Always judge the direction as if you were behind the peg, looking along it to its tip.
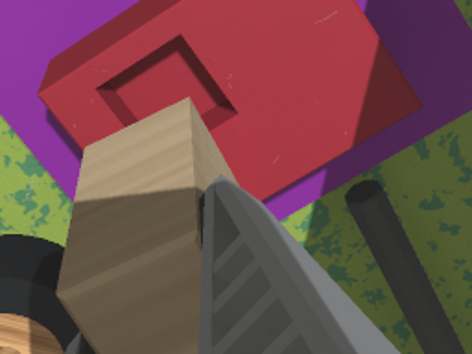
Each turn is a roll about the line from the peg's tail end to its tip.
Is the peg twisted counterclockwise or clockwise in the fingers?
clockwise

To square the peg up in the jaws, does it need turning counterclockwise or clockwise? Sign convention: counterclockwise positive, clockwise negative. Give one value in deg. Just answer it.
24

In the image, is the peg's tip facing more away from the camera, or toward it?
away
